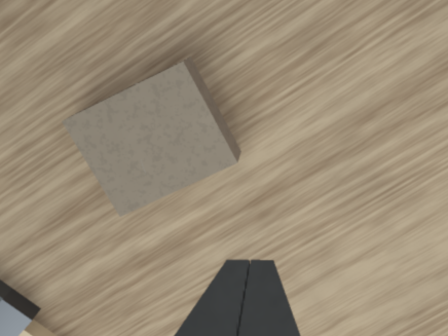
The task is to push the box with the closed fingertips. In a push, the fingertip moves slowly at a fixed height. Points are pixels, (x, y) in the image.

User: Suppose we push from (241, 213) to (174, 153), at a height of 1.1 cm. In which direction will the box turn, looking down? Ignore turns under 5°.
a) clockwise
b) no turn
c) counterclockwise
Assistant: b
